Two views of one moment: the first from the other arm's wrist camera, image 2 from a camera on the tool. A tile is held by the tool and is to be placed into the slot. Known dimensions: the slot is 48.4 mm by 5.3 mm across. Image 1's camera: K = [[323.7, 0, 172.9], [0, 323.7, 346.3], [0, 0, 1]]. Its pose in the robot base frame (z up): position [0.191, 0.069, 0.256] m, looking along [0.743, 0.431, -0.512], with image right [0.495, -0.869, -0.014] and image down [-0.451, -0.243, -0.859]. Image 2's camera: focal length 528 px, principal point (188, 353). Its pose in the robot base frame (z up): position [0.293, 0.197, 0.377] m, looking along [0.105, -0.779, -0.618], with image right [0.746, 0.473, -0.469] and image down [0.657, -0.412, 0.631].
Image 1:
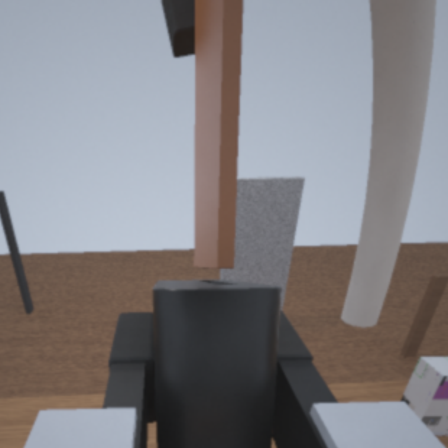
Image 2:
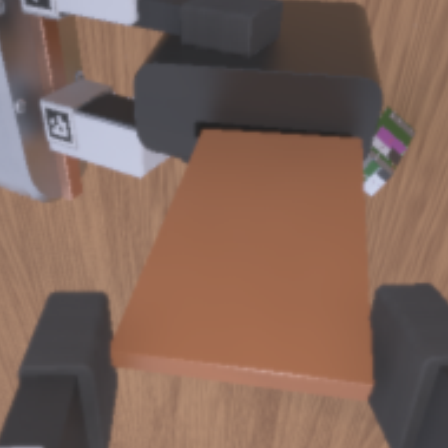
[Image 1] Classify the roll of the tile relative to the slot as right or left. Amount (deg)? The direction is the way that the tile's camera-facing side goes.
2° right
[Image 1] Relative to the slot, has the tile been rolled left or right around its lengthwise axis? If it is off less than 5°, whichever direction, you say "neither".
neither
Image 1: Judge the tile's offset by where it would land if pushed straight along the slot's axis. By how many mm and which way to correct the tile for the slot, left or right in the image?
1.1 mm right
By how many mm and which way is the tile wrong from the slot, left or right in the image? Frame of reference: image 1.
1.1 mm left
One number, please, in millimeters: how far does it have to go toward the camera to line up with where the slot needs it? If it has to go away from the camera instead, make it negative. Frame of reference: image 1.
+2.7 mm
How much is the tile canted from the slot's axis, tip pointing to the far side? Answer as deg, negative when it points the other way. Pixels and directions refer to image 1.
2
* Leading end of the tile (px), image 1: (209, 267)
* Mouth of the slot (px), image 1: (213, 281)
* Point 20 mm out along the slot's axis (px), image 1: (214, 216)
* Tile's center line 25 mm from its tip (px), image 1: (211, 185)
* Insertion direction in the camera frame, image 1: [0.01, 0.97, 0.22]
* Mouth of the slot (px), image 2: (271, 135)
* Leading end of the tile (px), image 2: (280, 140)
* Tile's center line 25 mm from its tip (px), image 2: (272, 181)
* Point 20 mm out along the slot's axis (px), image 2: (266, 166)
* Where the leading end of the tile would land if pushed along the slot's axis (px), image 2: (280, 134)
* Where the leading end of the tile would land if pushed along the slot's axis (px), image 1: (209, 281)
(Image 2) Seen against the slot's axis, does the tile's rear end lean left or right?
Left
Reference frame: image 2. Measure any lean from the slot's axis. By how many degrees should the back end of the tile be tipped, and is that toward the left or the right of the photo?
2°, toward the right.
